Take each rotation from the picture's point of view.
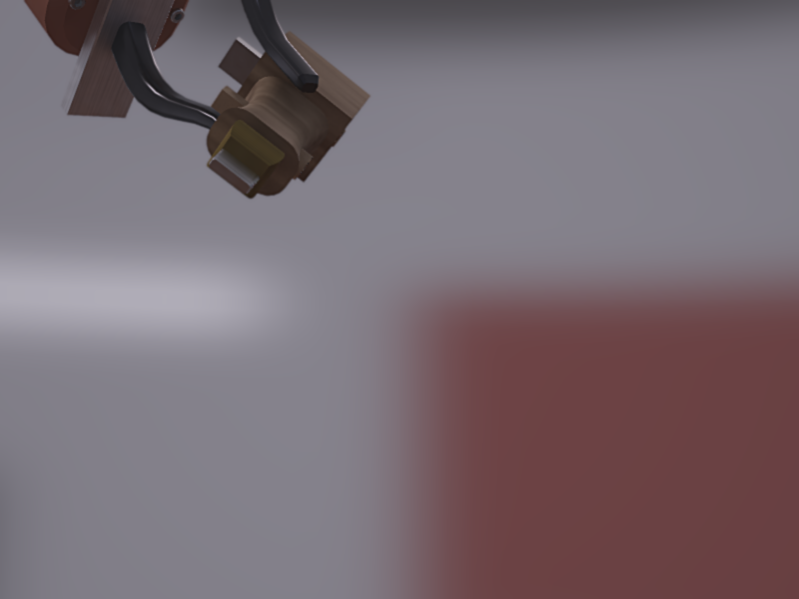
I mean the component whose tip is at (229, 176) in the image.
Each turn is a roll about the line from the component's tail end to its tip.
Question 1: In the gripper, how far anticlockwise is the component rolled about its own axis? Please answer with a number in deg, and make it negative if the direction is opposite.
-7.6

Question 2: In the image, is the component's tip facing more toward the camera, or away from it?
Toward

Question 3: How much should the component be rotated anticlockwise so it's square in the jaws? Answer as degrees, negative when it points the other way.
7.6
